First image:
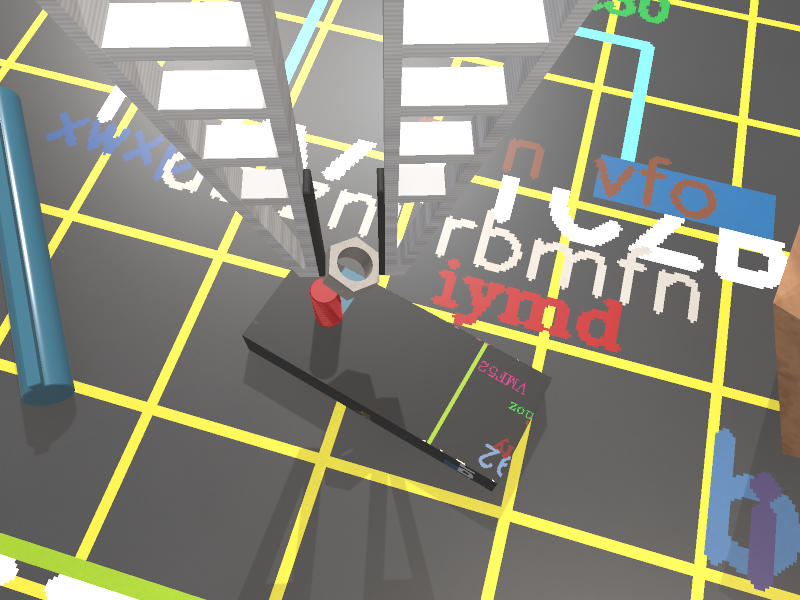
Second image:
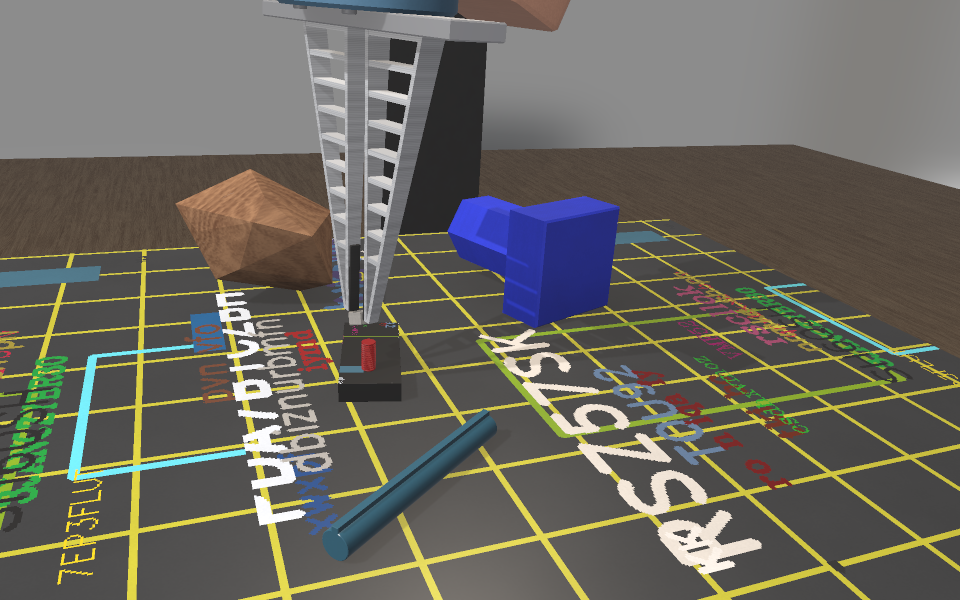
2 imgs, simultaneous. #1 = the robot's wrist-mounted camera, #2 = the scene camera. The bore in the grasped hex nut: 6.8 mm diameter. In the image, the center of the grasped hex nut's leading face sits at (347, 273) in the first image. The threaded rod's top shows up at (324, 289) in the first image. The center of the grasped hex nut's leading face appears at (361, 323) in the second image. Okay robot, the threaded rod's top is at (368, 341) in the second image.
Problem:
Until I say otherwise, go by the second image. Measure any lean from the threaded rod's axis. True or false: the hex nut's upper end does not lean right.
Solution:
true
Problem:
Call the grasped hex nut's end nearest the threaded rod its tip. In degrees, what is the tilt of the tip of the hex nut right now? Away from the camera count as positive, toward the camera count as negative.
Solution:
-18°
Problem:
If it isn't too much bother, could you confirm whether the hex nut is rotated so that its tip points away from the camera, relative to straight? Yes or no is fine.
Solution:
No
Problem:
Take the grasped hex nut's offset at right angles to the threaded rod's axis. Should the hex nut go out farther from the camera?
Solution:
No
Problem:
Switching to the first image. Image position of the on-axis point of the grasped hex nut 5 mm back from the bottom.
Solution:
(354, 264)
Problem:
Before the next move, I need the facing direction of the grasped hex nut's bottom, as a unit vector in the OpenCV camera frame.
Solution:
[-0.33, 0.33, 0.88]
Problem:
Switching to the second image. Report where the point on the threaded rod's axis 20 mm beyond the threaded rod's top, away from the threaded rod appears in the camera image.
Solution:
(368, 295)
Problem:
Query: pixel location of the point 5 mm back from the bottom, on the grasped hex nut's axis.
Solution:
(360, 311)
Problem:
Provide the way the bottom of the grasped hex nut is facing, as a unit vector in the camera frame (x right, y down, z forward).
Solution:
[0.08, 0.99, 0.07]
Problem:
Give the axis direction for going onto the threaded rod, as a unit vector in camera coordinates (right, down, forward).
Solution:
[-0.06, 0.93, 0.37]
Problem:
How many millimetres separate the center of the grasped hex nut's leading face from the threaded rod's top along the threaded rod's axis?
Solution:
6.1 mm
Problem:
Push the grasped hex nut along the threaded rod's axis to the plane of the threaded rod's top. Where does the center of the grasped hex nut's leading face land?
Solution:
(361, 337)
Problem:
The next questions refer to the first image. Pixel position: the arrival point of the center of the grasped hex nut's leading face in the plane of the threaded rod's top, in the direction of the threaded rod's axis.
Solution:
(349, 288)
